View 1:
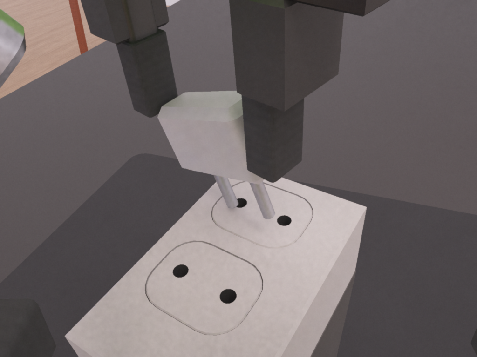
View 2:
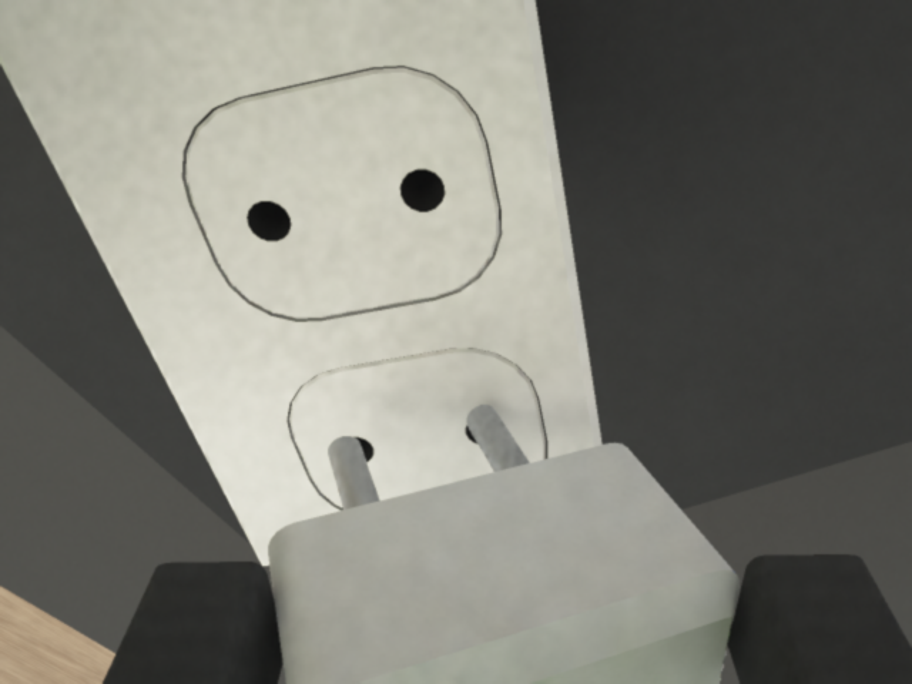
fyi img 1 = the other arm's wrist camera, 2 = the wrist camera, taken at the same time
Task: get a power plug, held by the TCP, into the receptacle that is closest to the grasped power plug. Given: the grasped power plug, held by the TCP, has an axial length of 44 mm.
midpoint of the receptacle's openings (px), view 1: [261, 211]
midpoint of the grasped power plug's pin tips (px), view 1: [250, 210]
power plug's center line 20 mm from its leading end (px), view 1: [231, 164]
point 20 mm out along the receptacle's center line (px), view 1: [259, 170]
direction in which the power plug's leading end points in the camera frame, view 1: [0.34, 0.82, 0.45]
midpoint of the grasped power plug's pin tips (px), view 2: [413, 431]
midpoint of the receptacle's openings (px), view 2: [419, 440]
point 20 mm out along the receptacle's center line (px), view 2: [407, 546]
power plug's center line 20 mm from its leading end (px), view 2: [459, 530]
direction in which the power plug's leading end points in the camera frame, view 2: [-0.32, -0.46, 0.83]
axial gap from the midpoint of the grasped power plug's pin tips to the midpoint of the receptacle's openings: 5 mm
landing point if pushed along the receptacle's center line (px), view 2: [416, 409]
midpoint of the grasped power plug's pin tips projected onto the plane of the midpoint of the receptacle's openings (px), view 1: [251, 220]

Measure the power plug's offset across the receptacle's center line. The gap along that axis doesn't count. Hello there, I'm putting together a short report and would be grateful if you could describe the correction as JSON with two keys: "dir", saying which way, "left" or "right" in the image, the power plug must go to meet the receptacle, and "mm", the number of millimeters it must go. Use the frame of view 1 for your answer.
{"dir": "right", "mm": 4}

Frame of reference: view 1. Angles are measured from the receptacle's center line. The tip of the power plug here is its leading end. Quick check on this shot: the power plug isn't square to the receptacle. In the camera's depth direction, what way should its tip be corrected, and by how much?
Away from the camera, 12°

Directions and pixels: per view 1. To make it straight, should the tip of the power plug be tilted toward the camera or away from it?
The tip should be tilted 12° away from the camera.

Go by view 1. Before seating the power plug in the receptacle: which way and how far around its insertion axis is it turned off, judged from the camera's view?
clockwise 10°

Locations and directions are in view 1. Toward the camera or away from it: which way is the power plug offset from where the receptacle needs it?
Toward

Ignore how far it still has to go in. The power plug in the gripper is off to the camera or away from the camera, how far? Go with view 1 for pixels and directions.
To the camera, 4 mm.
